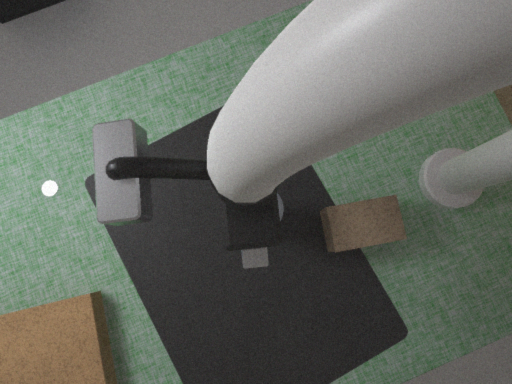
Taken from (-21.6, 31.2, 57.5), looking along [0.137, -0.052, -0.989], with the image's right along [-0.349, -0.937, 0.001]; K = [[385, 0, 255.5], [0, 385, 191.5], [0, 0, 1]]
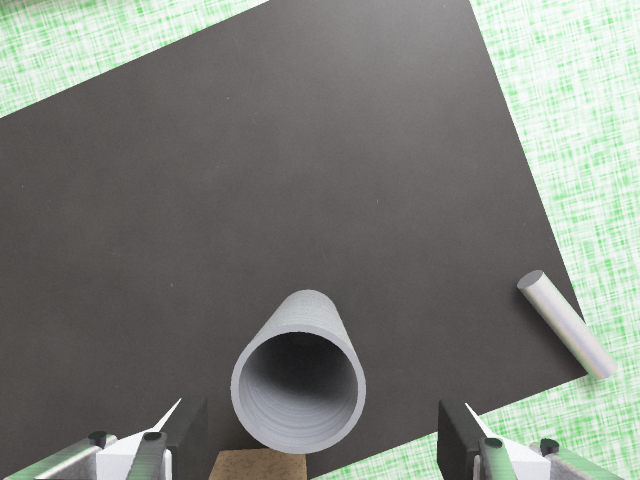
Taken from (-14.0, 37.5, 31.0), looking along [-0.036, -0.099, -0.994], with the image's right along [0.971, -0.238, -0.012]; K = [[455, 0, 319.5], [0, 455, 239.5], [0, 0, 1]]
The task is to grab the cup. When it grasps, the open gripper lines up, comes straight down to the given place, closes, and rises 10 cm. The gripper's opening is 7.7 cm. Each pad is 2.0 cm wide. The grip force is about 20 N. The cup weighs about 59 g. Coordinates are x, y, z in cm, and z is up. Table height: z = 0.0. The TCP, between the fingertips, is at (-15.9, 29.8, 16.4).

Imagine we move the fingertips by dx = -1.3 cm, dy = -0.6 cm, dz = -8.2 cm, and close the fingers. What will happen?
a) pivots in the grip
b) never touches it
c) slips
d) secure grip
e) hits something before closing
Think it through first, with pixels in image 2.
Open fingertips: (227, 362) and (376, 365)
Their height above the table: 8.3 cm
Way in: clear.
The fingers overlap it by 3.1 cm from their tips.
Width at the pads: 6.0 cm
Once gripped, the pads press on it about 5° from head-on.
Weight: about 59 g
Center of mass: (304, 346), 0.1 cm horizontally from the middle of where it's gripped
The pads can hold that.
Answer: d

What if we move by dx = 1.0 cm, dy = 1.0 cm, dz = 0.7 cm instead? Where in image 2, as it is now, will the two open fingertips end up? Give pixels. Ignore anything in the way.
(225, 402) and (467, 406)

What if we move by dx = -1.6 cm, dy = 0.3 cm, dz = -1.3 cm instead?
(173, 410) and (384, 413)
